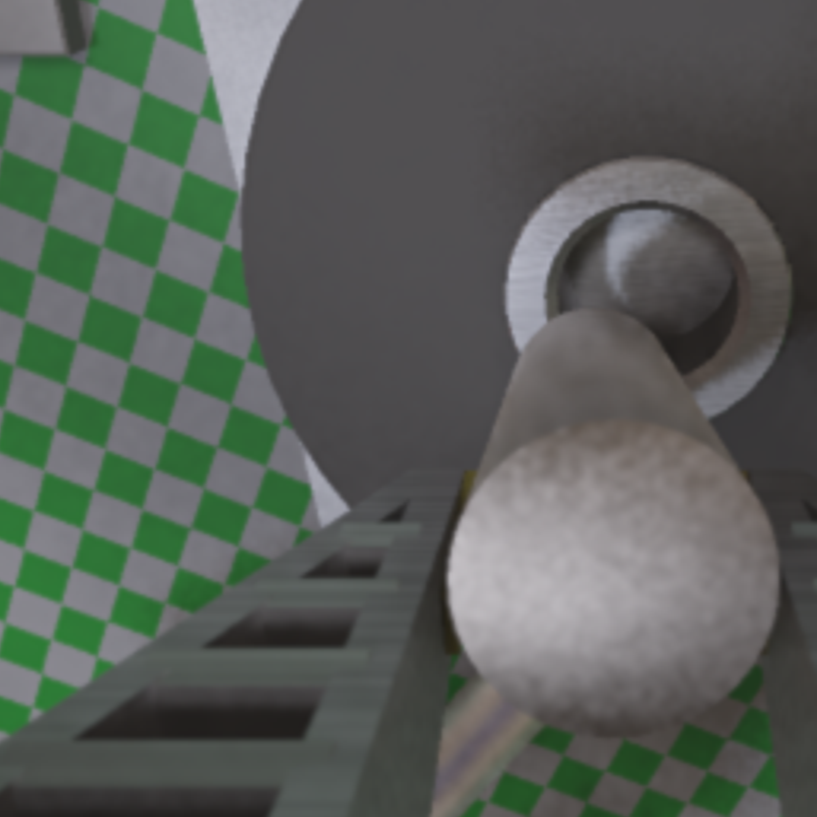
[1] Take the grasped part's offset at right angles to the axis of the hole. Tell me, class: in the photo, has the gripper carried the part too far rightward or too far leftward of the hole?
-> It has carried it too far leftward.
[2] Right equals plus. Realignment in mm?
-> 5.4 mm
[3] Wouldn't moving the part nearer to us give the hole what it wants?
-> Yes
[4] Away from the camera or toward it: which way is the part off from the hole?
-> away
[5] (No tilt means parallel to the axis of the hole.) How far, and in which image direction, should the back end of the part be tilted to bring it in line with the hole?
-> 2.7° to the left
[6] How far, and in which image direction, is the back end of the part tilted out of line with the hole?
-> 2.7° to the right
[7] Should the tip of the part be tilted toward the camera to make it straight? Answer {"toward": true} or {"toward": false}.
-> {"toward": true}
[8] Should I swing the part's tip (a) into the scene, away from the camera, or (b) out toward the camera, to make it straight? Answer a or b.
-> b
